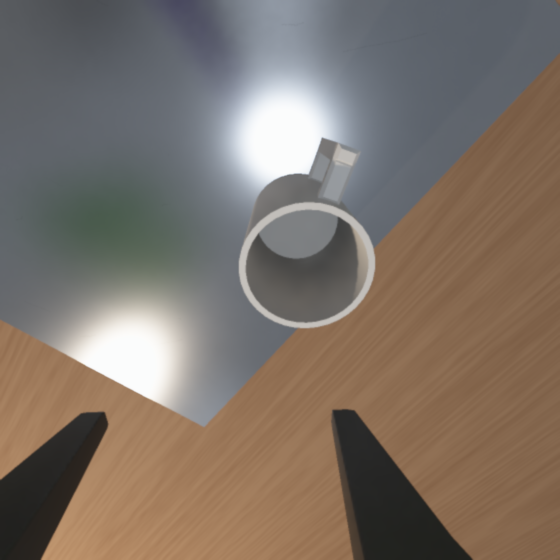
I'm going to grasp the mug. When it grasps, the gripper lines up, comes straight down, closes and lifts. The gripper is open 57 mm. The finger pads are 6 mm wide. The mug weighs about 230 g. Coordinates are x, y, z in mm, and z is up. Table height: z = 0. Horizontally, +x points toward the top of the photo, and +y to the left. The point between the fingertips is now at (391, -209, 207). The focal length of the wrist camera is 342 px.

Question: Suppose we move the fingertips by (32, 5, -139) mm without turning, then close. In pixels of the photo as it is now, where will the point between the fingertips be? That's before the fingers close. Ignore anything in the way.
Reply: (242, 189)

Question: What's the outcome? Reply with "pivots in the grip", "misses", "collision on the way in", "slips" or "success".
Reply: collision on the way in
